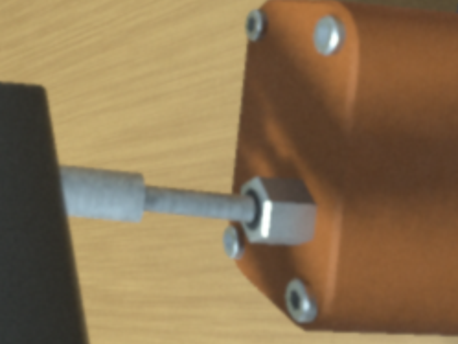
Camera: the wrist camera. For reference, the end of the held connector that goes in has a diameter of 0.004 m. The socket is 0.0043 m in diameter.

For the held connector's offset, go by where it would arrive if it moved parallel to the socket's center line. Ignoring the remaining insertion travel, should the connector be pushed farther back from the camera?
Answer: Yes.
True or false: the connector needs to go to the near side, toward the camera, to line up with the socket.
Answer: False
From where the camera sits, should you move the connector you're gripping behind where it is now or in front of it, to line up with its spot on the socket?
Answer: Behind
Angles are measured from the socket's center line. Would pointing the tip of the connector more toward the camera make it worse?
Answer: Yes
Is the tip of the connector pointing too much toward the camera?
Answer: Yes
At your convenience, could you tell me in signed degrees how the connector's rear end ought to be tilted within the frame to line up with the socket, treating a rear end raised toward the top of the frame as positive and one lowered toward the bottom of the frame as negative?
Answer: -2°
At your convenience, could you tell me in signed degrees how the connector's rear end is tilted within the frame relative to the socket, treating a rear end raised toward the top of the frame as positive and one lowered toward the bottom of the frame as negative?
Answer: +2°
